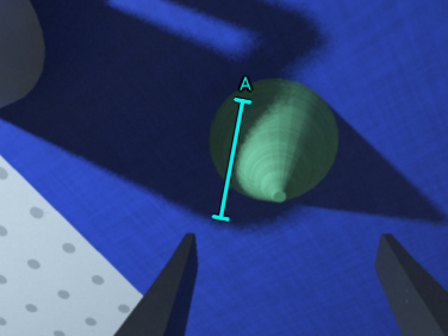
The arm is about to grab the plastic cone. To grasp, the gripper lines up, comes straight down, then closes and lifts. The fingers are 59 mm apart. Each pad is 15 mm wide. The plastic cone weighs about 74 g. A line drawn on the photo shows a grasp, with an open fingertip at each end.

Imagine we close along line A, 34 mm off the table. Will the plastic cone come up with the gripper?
No
